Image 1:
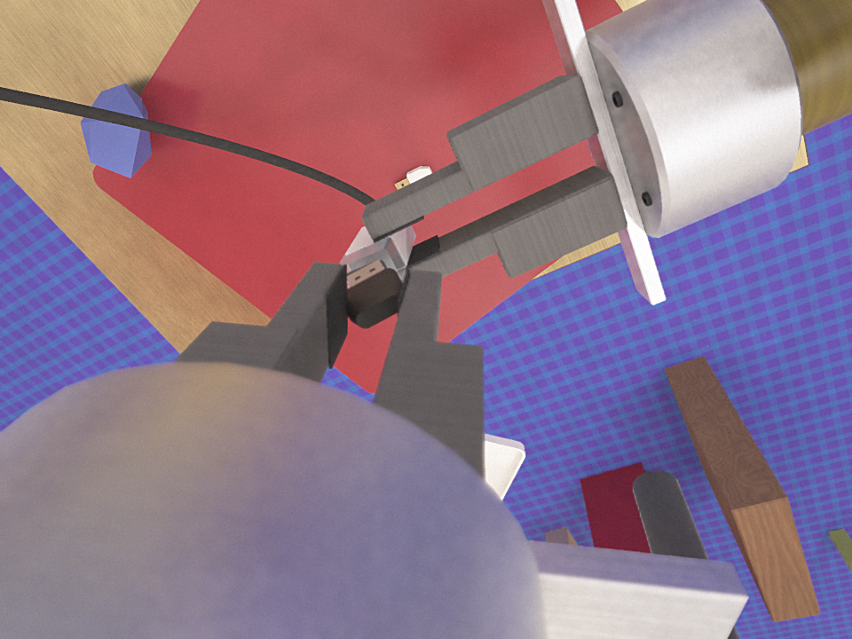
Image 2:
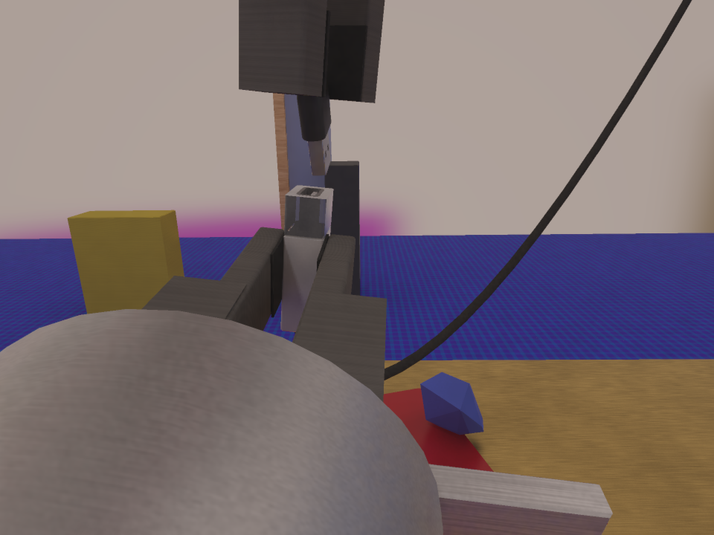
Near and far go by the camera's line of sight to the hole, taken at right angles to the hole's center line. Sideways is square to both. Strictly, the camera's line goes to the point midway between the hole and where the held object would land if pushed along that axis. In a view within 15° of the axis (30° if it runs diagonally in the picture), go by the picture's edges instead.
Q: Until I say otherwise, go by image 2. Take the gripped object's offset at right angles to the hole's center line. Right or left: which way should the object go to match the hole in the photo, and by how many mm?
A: Left, 3 mm
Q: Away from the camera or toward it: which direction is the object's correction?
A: Away from the camera.
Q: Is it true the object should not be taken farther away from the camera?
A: No
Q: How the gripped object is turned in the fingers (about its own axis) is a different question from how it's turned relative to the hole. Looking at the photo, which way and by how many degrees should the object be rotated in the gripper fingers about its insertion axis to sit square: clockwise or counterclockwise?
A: clockwise, 28°
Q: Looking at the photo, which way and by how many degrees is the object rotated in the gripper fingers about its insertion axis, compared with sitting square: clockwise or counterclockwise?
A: counterclockwise, 28°
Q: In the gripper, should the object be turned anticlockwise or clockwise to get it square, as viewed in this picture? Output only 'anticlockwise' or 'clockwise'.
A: clockwise
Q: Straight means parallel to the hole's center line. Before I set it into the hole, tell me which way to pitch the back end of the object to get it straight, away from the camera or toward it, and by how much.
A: Away from the camera by 16°
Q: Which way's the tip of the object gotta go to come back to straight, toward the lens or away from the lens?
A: Toward
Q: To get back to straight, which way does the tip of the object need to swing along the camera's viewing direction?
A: Toward the camera
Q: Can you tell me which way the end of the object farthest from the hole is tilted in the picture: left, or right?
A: Left
